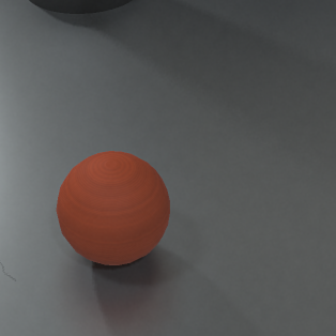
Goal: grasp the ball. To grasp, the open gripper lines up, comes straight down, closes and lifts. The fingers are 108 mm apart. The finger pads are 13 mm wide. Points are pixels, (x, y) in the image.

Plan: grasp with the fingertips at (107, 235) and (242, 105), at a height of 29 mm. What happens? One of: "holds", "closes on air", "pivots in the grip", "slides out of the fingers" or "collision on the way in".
collision on the way in
